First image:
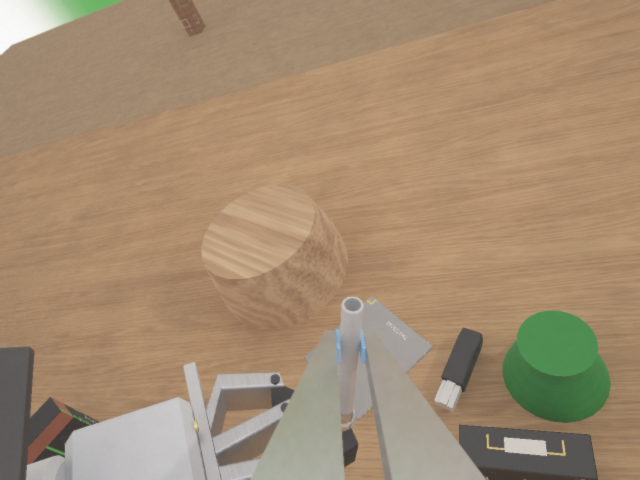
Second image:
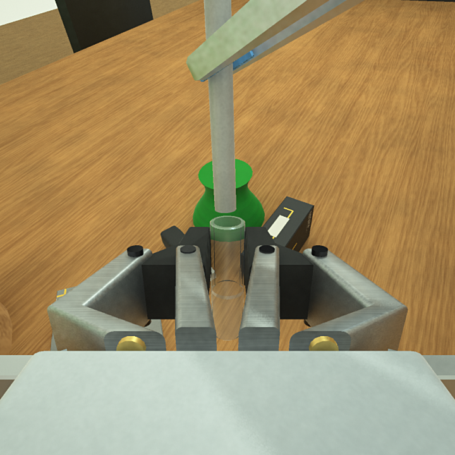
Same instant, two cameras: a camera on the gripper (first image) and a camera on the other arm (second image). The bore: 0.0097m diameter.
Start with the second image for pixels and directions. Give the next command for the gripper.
Move the held tube 0.1 cm closer to the camera. Then push it straight in.

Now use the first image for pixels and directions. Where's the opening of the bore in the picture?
(342, 413)

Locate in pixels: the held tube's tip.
(345, 406)

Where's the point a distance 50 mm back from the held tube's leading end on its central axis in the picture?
(350, 337)

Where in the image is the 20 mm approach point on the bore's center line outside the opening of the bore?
(345, 390)

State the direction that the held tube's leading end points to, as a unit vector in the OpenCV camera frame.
[0.00, 0.75, 0.67]

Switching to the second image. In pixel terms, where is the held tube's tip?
(225, 209)

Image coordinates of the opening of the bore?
(227, 221)

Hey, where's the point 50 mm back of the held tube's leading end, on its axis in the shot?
(219, 44)

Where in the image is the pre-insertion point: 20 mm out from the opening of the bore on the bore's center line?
(227, 164)

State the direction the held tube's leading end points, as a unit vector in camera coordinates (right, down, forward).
[0.03, 0.91, 0.41]

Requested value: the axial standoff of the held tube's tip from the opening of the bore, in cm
0.4 cm

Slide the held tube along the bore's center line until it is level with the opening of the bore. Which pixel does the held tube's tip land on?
(225, 220)

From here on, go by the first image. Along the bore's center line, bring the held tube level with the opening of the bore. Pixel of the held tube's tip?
(344, 410)

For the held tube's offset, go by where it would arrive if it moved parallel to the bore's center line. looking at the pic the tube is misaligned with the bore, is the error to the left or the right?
to the right
